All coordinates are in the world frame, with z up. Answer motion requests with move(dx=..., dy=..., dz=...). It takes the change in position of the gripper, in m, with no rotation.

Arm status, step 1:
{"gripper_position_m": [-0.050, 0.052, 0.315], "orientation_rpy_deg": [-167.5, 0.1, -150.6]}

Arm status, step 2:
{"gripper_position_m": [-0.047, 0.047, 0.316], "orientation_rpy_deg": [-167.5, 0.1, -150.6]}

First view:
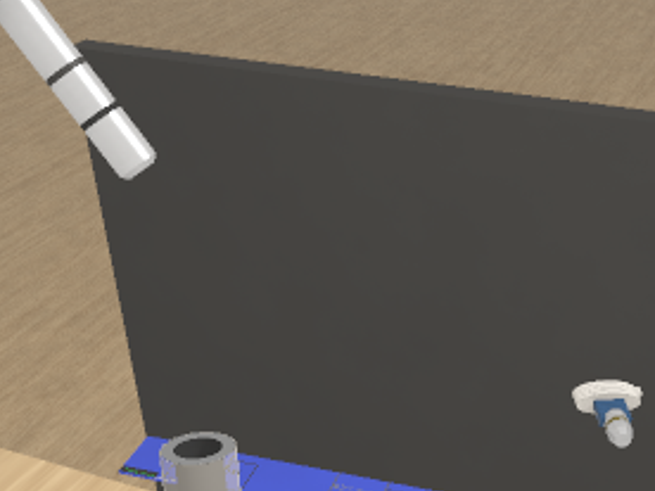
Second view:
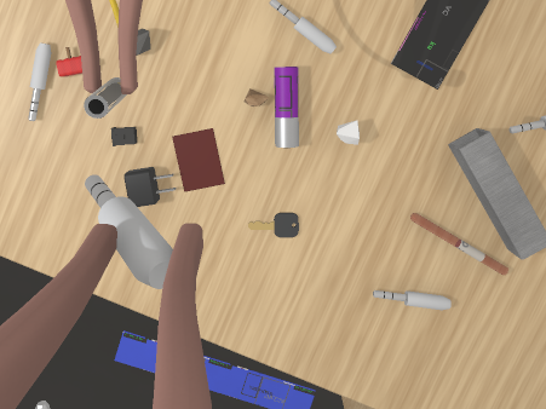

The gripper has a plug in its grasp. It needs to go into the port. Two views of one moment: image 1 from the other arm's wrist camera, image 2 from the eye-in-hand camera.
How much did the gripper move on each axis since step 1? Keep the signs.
[0.003, -0.005, 0.001]
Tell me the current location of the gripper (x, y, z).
[-0.047, 0.047, 0.316]
